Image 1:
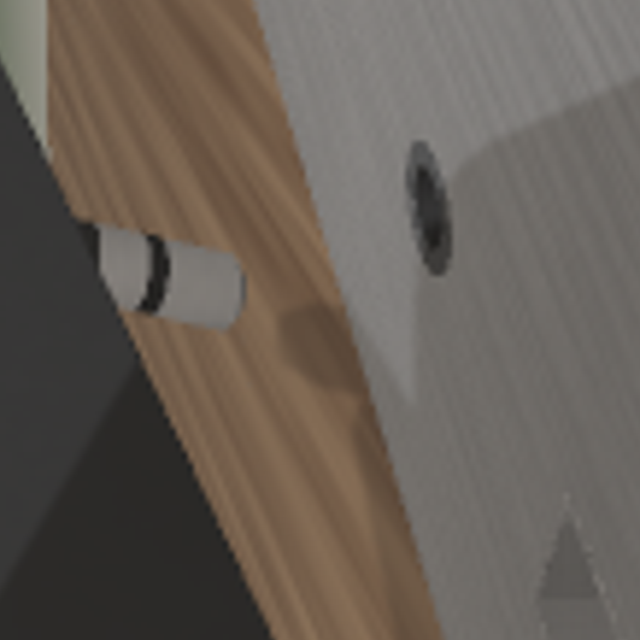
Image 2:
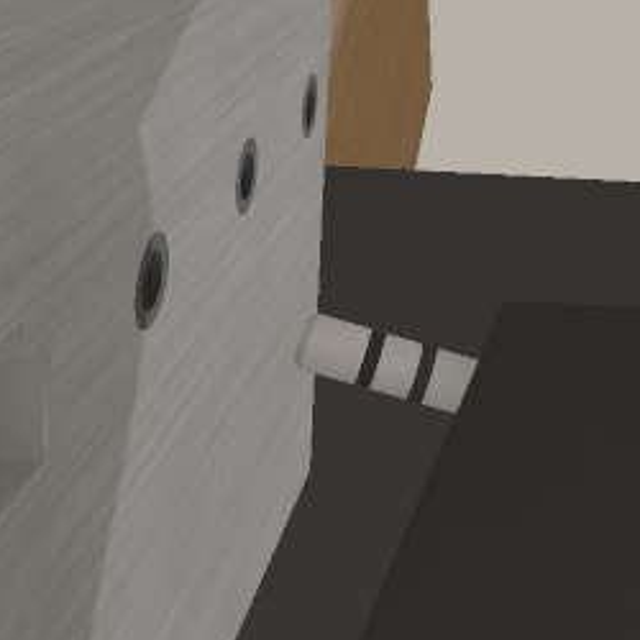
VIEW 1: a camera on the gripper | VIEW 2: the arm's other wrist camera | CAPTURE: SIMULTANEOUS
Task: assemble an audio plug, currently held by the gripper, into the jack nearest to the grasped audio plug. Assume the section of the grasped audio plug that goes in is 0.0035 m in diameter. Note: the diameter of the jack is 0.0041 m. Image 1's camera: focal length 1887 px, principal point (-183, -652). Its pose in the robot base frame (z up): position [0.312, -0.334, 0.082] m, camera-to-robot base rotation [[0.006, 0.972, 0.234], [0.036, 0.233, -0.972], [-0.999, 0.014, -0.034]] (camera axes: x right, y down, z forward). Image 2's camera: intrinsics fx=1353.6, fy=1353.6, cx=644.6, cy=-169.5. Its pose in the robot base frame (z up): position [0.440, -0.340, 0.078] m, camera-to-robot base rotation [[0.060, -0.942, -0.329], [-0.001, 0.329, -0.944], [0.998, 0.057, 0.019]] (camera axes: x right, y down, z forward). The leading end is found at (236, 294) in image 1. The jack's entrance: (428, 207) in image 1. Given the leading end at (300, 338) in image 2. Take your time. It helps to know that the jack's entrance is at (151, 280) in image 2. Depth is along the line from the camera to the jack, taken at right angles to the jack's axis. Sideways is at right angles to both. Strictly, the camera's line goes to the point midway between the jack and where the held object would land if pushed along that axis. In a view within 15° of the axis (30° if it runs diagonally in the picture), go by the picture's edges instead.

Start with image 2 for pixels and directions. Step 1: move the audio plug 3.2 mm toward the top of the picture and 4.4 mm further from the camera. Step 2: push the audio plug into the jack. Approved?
No. Tilt the audio plug's back end 12.7 degrees toward the top of the picture and 10.7 degrees nearer to the camera, pivoting on its leading end. Then make that move, and slide it straight in.
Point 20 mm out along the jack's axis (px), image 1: (47, 219)
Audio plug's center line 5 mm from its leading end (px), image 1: (140, 272)
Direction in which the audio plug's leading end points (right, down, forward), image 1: [0.96, 0.26, 0.10]
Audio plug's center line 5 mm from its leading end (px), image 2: (374, 360)
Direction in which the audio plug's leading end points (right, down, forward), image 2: [-0.94, -0.32, -0.11]
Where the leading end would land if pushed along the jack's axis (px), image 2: (123, 329)
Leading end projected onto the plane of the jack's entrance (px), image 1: (466, 286)
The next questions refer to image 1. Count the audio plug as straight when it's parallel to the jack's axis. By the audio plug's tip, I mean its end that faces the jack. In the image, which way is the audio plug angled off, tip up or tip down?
Tip down
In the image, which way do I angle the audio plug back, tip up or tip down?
Tip up
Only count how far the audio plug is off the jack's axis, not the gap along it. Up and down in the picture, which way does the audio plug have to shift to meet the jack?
Up
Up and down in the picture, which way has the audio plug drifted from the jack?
Down
